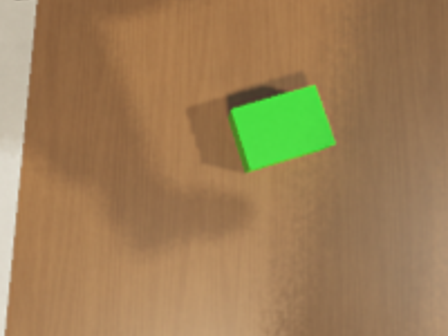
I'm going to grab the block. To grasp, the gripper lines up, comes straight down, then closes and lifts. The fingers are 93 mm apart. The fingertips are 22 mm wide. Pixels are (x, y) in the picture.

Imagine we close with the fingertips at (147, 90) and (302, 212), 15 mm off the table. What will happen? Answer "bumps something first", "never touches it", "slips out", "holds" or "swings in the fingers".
slips out
